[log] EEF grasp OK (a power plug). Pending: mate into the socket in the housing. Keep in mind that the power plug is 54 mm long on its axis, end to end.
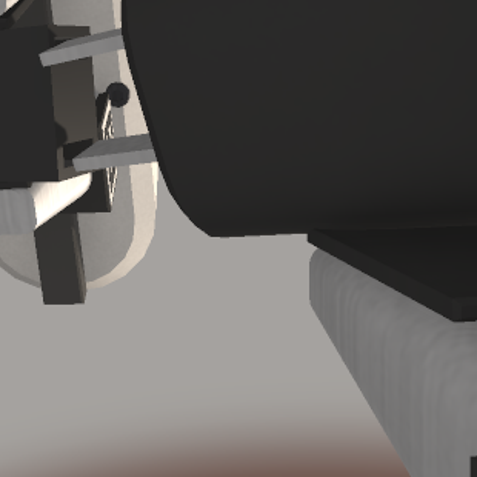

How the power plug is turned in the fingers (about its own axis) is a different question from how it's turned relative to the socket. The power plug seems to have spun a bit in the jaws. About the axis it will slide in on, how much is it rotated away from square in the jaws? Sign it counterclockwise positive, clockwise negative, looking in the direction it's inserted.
14°

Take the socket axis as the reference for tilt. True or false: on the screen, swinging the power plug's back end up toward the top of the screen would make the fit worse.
True

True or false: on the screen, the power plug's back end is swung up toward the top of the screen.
True

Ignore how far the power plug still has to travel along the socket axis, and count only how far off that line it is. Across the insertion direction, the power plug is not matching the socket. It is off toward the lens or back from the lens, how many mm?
Toward the lens, 3.4 mm.

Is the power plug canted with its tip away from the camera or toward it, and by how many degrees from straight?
Tip away from the camera, 5°

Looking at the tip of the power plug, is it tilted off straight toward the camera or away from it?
Away

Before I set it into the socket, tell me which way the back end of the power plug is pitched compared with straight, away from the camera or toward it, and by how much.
Toward the camera by 5°

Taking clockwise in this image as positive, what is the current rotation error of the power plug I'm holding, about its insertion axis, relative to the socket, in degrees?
-14°

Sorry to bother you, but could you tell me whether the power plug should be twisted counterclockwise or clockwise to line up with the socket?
Clockwise
